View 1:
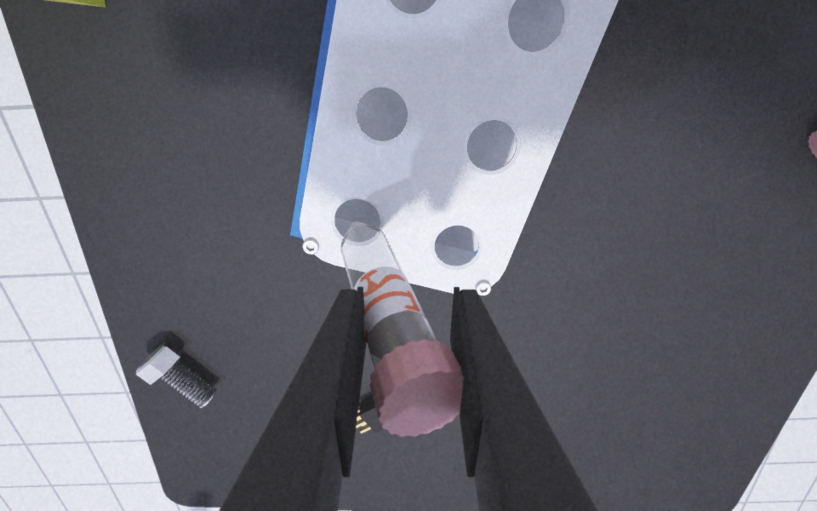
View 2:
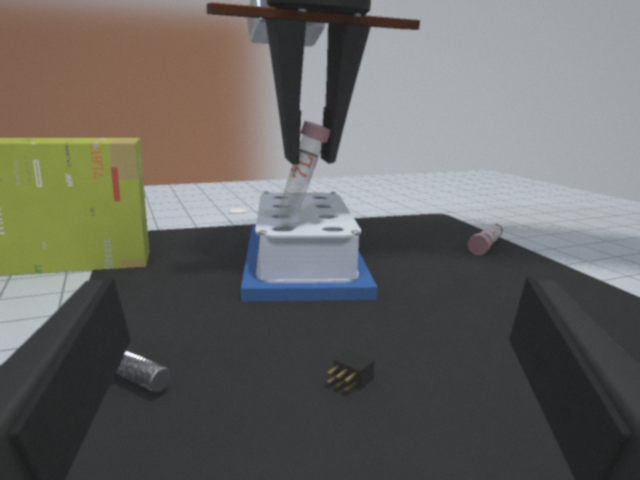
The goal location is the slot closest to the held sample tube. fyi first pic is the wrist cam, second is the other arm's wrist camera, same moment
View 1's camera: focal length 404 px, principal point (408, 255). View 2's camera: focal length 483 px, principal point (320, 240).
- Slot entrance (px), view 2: (282, 228)
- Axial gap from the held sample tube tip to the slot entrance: 2 mm
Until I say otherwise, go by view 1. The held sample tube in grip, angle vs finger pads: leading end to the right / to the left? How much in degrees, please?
16.5 degrees left
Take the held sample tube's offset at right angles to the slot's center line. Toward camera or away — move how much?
1 mm toward the camera.
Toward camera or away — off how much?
1 mm away from the camera.
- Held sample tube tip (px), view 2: (282, 226)
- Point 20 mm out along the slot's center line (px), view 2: (282, 201)
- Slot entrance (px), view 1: (357, 222)
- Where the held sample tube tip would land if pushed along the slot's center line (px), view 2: (282, 228)
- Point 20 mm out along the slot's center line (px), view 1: (349, 245)
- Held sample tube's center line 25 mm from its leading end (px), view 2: (294, 194)
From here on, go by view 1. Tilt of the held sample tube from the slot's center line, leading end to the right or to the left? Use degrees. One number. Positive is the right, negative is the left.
-18.2
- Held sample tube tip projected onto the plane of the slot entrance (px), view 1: (357, 224)
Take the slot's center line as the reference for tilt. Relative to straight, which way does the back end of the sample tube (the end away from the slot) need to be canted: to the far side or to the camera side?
Camera side
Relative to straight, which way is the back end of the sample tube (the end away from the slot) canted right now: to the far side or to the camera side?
Far side
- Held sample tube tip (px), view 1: (356, 226)
